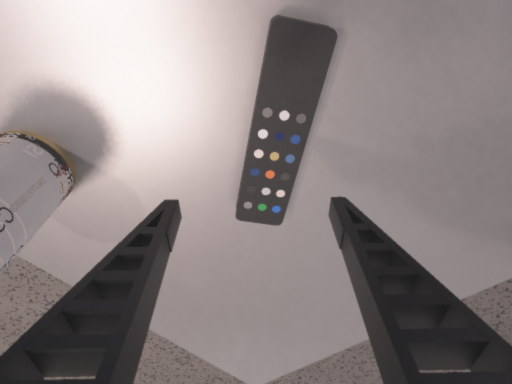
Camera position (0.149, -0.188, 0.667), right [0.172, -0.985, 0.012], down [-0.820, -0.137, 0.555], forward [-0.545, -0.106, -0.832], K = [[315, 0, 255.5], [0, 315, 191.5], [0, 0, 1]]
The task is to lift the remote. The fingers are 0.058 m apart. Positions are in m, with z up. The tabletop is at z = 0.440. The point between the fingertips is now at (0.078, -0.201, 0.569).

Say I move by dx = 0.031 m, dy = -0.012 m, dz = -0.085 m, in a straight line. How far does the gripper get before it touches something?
All the way

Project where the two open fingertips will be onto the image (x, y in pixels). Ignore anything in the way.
(232, 77) and (335, 76)

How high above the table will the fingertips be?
0.044 m
